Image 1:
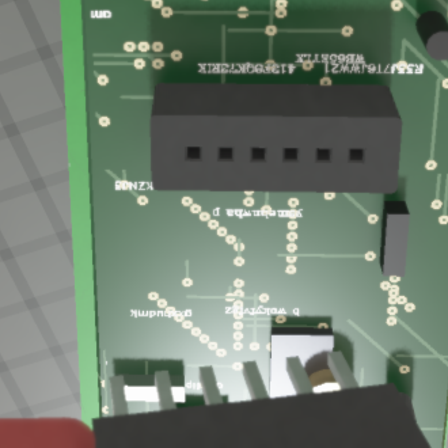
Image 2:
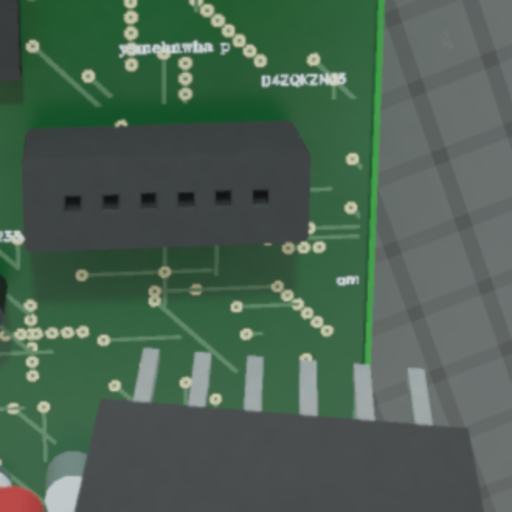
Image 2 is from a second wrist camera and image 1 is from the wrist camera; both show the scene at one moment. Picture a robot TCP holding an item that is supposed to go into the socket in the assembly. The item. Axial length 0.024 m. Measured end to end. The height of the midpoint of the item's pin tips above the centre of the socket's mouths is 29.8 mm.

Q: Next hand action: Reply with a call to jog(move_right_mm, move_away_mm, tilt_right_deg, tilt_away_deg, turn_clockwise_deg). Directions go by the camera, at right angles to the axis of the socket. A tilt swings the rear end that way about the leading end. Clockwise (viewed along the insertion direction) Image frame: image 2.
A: jog(-5.6, 0.6, 12, -5, 0)
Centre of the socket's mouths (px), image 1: (274, 154)
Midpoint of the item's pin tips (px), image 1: (227, 369)
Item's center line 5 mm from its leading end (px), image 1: (240, 410)
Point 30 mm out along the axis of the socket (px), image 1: (295, 354)
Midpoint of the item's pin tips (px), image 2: (281, 364)
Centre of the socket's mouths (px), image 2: (167, 201)
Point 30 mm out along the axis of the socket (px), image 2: (202, 394)
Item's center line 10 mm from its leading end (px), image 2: (278, 482)
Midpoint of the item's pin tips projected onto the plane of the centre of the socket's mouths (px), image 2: (224, 181)
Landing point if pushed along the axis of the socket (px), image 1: (225, 168)
